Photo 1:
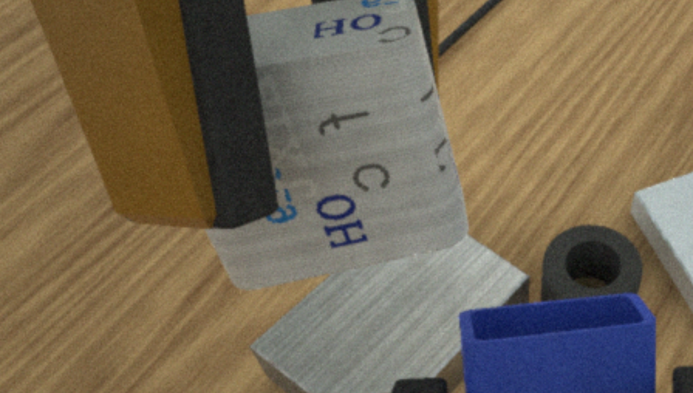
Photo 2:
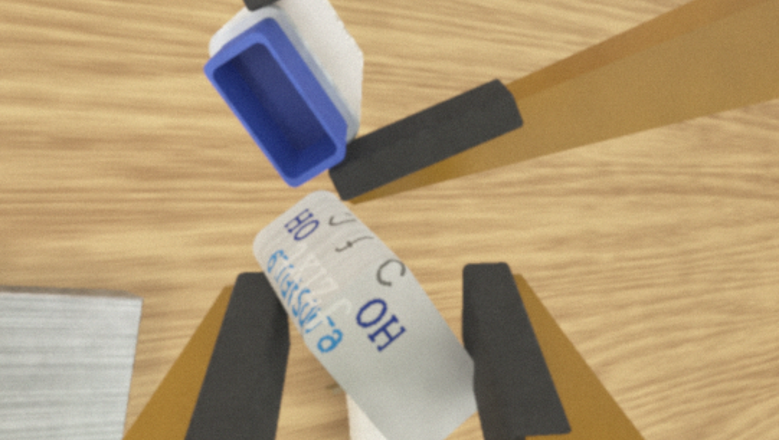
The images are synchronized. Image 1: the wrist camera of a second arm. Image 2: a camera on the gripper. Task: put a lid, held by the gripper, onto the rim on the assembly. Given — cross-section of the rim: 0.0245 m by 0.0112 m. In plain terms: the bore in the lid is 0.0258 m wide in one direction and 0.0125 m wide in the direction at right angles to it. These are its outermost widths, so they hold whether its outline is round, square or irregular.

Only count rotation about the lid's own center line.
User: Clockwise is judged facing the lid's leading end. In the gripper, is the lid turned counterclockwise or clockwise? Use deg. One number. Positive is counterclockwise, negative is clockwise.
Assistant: -31

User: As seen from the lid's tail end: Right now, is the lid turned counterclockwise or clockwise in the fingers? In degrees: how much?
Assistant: 31° counterclockwise

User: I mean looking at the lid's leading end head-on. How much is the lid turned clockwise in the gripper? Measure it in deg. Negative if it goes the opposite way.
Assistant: 31

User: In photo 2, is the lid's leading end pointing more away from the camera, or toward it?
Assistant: away

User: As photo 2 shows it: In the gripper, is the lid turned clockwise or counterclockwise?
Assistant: counterclockwise

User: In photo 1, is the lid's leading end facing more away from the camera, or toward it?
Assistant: away
